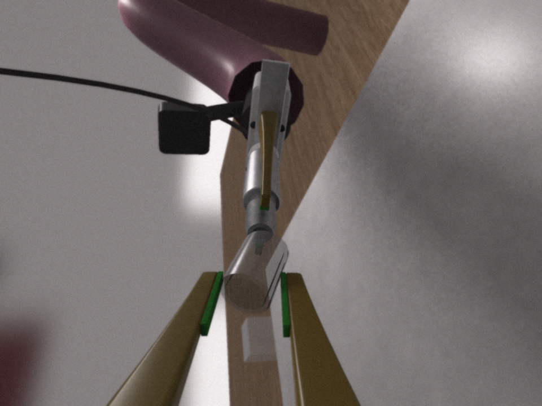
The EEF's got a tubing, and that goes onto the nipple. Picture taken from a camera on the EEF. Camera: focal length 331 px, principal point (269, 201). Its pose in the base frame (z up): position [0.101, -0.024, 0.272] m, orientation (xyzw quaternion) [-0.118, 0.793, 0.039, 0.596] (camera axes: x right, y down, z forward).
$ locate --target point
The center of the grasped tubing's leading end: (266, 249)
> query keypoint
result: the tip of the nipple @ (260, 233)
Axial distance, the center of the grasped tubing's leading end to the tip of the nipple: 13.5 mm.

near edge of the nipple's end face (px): (260, 223)
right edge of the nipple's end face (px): (272, 234)
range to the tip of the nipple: 15.5 cm
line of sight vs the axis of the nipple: 38.3 deg
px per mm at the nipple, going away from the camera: 1.7
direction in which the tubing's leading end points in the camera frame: [0.28, -0.50, 0.82]
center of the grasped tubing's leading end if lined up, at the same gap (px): (259, 253)
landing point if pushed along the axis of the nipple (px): (266, 230)
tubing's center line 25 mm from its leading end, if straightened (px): (265, 294)

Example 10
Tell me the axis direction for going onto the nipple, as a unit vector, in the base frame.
[0.91, -0.35, -0.20]

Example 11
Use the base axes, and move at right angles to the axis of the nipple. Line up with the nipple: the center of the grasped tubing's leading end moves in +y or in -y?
+y

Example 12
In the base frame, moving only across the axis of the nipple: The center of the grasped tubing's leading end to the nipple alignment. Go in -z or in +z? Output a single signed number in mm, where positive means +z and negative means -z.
+2.4

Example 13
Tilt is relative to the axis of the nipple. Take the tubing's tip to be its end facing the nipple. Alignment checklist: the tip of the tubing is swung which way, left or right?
right

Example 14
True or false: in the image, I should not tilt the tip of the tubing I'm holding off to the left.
False

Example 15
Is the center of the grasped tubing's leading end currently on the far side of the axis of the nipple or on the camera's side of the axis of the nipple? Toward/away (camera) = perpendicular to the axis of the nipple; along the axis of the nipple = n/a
camera's side

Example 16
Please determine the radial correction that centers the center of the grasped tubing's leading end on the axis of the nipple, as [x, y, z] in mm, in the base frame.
[1.5, 2.4, 2.4]

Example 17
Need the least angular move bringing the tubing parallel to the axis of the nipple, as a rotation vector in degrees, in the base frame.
[-5, -15, 2]
